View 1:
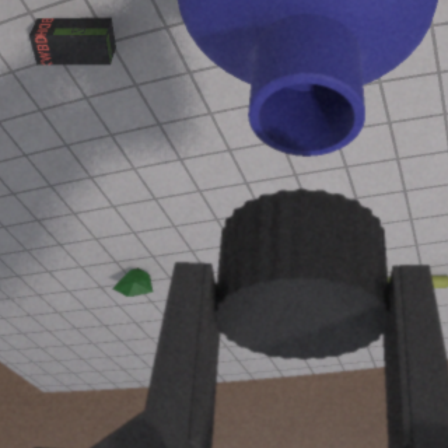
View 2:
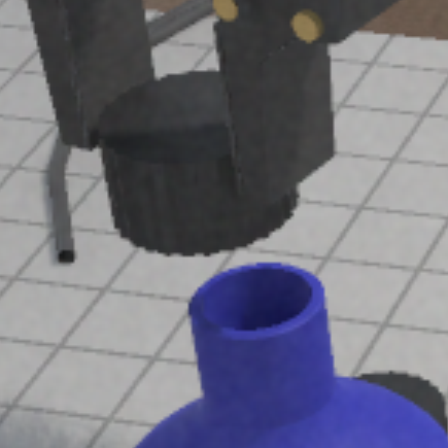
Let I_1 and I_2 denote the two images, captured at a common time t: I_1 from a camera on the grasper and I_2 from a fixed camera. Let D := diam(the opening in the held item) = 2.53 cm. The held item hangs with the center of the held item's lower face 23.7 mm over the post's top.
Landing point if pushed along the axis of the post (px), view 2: [224, 322]
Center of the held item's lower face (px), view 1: [303, 240]
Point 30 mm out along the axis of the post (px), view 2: [234, 152]
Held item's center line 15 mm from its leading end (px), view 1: [302, 310]
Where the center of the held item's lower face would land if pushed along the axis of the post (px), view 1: [304, 146]
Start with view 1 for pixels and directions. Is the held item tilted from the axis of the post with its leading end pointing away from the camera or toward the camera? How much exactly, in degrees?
0°
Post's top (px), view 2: [256, 298]
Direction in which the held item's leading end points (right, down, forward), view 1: [0.01, -0.82, 0.57]
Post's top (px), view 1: [306, 119]
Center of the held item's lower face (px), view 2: [206, 206]
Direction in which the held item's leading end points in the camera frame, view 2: [0.01, 0.84, 0.53]
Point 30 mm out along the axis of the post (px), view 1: [305, 242]
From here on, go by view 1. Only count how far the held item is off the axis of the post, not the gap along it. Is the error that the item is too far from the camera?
Yes
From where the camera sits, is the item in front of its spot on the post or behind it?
behind
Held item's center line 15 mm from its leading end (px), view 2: [194, 129]
